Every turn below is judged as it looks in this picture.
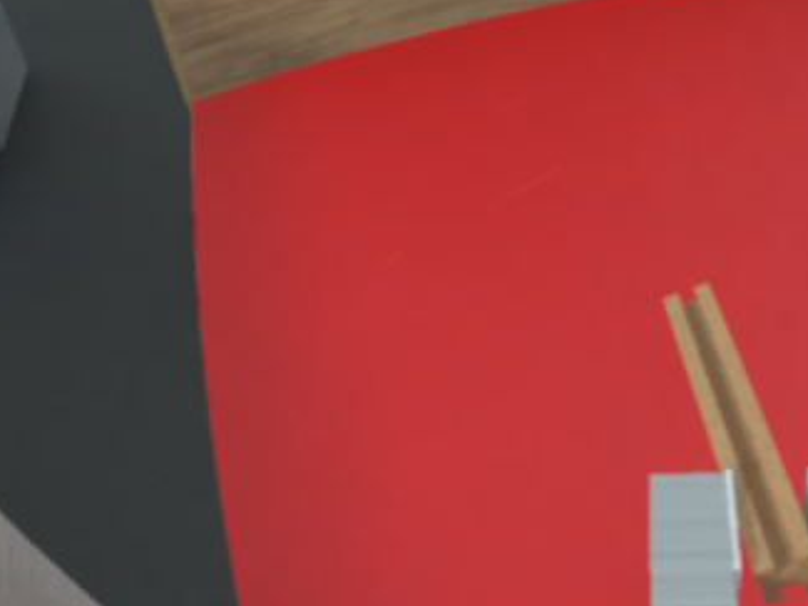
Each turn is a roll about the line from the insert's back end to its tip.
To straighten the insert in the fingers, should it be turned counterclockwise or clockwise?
clockwise
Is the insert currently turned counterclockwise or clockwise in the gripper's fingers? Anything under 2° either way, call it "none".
counterclockwise
